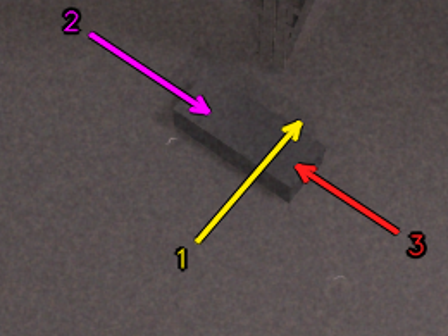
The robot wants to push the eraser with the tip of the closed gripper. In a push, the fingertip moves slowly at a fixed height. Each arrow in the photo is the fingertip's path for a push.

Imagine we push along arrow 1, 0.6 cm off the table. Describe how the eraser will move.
It slides, and turns counterclockwise by about 55° (seen from above).
